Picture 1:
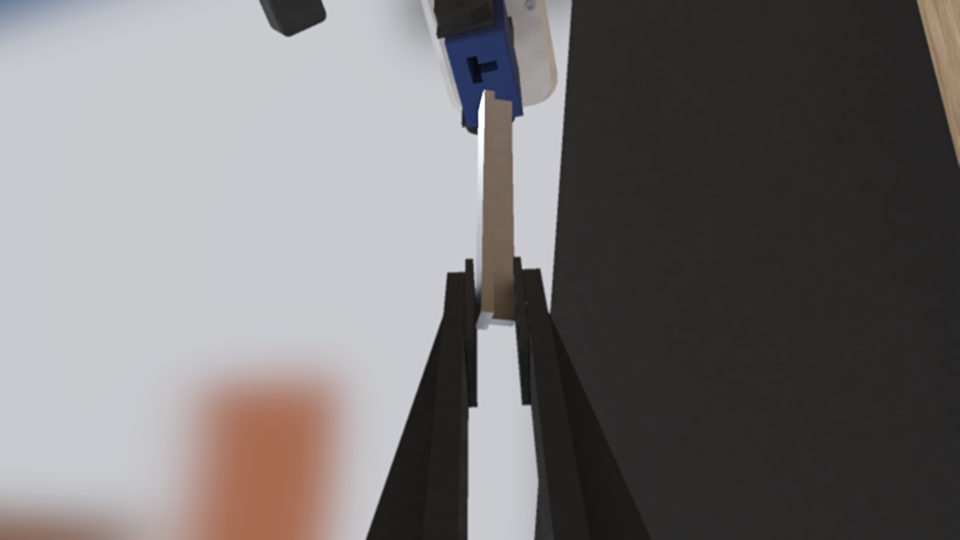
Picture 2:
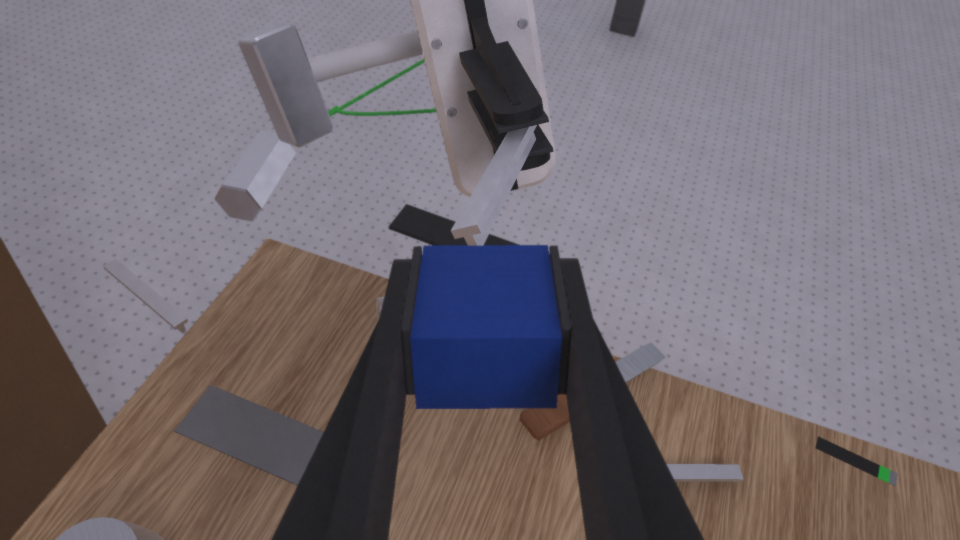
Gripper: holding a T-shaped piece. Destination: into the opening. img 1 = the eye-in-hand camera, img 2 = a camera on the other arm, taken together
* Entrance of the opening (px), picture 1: (483, 68)
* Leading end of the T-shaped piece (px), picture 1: (496, 103)
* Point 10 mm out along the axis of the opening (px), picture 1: (483, 81)
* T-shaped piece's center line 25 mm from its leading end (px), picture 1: (496, 166)
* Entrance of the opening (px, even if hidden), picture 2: (467, 278)
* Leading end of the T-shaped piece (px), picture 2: (469, 240)
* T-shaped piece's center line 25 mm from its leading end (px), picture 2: (492, 196)
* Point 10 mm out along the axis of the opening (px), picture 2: (468, 258)
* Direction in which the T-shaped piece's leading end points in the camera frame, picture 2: [-0.29, 0.59, -0.75]
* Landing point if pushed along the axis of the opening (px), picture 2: (468, 290)
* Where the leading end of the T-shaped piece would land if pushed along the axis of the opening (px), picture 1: (494, 66)
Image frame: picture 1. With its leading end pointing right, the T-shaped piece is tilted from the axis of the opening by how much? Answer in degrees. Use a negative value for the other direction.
1
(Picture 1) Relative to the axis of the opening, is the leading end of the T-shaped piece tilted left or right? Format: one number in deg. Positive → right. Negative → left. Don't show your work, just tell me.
1
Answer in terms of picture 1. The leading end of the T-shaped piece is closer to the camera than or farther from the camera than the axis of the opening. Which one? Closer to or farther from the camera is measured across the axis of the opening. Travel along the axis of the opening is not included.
Closer
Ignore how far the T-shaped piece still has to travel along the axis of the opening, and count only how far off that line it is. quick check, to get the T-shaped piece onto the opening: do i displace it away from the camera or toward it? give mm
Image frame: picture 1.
away from the camera, 1 mm
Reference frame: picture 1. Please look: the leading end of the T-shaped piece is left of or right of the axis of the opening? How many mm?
4 mm right
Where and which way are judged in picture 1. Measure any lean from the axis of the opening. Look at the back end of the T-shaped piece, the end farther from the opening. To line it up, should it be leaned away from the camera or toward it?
Toward it
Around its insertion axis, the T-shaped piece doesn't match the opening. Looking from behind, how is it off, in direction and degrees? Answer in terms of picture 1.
Clockwise by 23°
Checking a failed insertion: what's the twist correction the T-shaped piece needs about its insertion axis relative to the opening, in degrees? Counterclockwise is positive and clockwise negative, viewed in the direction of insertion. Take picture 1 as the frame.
23°
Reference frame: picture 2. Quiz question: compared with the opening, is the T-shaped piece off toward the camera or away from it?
Away from it
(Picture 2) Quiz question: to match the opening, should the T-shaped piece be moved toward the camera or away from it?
Toward it
